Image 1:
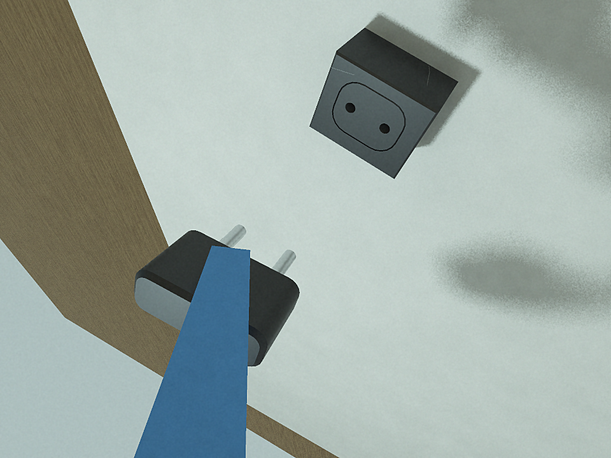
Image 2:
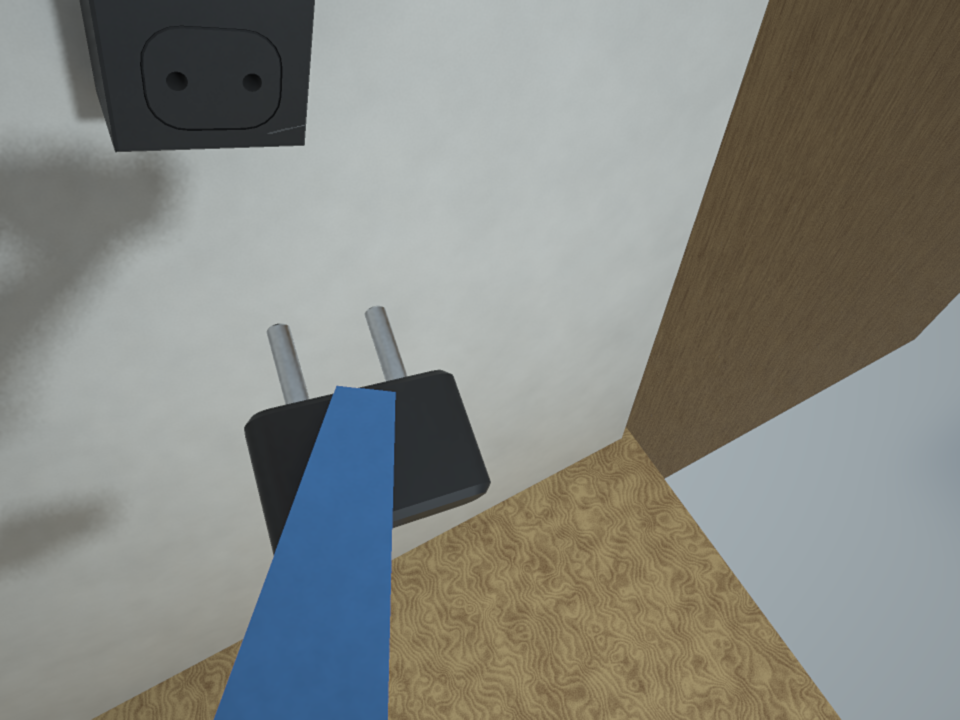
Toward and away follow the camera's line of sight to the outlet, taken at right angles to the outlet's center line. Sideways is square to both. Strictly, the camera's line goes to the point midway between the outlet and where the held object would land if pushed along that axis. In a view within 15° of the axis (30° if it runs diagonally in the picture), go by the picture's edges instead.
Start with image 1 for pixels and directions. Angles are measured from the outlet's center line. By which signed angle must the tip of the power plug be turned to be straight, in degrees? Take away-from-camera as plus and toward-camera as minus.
-16.9°
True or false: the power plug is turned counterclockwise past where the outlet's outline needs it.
True
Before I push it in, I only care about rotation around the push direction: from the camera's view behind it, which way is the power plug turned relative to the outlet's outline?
Counterclockwise
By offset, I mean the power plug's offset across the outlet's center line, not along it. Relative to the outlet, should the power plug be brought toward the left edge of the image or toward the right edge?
It should be brought toward the left edge.
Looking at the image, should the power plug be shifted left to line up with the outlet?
Yes
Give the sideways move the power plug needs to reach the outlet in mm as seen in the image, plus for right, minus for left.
-1.1 mm
